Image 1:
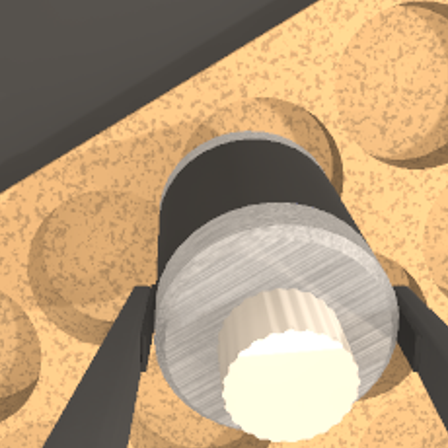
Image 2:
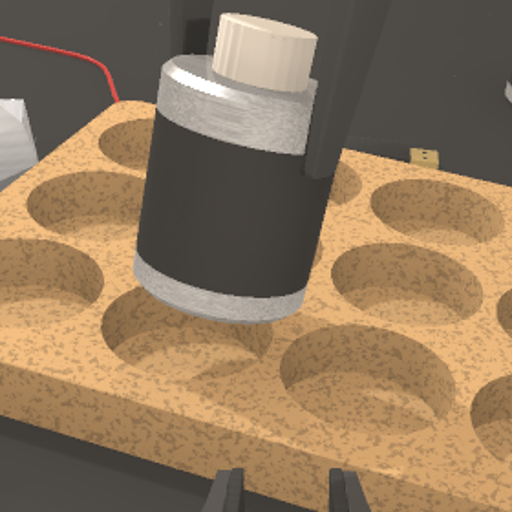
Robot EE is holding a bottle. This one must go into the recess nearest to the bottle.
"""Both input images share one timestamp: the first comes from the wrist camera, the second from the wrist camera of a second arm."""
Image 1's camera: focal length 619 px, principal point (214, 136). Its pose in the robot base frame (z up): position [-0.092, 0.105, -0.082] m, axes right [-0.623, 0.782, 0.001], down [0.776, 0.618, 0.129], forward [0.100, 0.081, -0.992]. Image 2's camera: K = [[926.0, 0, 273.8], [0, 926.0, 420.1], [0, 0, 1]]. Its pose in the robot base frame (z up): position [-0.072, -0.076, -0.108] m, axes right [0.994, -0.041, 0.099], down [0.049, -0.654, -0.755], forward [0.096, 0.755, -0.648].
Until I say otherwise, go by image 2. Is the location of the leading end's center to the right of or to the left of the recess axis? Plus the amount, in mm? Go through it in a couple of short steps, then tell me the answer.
Leading end at (217, 288), recess at (188, 326)
Gap along the axis ≈ 13.3 mm
Pushed straight in, it lands at (215, 329)
Its miss has a component of 27.1 px right
Scale that way ≈ 3.6 px/mm
Offset = 27.1 / 3.6 = 7.5 mm
So: 7.5 mm right
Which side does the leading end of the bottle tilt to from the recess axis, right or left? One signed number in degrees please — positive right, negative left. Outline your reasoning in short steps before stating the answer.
Leading end at (217, 288)
50 mm back along its center line: (254, 100)
If it were straight, that would be at (230, 108)
The difference has a component of 24.8 px right
At about 4.18 px/mm, that's 24.8 / 4.18 = 5.9 mm
Its back end leans asin(5.9 / 50) = 7° that way, so its leading end points left
So: -7
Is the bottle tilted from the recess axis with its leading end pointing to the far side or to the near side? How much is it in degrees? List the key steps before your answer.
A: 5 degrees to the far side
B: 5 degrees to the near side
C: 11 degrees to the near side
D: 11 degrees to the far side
If it were straight, the bottle would be seen about 57° from end-on
It's seen about 68° from end-on
Its back end leans 68 - 57 = 11° to the far side, so its leading end points to the near side
So: C
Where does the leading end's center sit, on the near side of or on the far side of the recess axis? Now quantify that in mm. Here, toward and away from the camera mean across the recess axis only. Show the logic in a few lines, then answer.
Image 2: leading end at (217, 288), recess at (188, 326)
Image 1: leading end at (245, 209), recess at (261, 179)
Let g be the gap along the axis, d the offset away from image 2's camera, and s the offset to the right in image 2
s ≈ 7.5 mm
In image 2 it looks 10.6 mm out along the axis: 0.82 g + 0.58 d - 0.01 s = 10.6
In image 1 it looks 6.1 mm out along the axis: 0.21 g + 0.85 d + 0.48 s = 6.1
Solving: g = 13.3 mm, d = -0.3 mm
So: 0.3 mm to the near side
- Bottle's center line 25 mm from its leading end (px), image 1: (258, 257)
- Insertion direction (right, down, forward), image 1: [0.00, -0.13, 0.99]
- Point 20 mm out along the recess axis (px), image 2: (190, 264)
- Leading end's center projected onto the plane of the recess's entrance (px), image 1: (243, 198)
